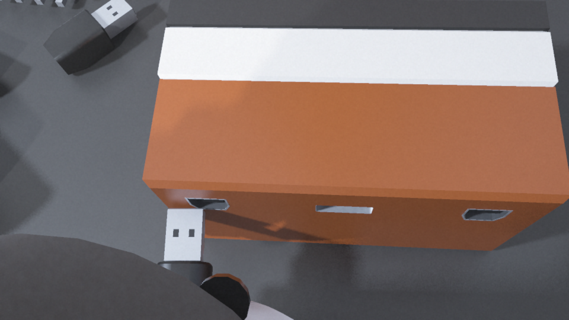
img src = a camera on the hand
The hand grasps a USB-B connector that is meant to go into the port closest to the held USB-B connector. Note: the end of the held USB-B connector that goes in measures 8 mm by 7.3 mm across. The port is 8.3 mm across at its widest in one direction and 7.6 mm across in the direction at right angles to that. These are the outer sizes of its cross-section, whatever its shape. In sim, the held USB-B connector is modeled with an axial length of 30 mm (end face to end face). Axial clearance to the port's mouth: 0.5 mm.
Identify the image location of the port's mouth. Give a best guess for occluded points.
(209, 204)

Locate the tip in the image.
(188, 211)

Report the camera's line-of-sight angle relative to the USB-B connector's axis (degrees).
78°

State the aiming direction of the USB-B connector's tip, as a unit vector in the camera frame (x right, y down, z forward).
[0.00, -0.95, 0.31]

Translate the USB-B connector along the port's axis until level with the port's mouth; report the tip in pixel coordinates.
(188, 209)

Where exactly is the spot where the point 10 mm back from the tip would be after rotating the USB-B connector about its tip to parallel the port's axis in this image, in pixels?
(182, 254)

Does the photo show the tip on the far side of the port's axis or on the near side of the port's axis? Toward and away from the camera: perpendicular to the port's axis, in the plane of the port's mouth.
Far side

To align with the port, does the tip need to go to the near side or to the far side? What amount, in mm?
Near side, 6.2 mm

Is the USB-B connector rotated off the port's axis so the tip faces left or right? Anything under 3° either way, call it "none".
Left

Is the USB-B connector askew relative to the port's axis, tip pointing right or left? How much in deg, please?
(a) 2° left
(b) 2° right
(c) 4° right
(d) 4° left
d

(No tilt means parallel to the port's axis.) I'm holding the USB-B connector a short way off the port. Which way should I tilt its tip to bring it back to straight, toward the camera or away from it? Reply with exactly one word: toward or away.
away

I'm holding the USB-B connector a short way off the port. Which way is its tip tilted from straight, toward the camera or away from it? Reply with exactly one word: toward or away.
toward

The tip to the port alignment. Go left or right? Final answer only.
Right

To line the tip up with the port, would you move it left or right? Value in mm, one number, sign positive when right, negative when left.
+4.5
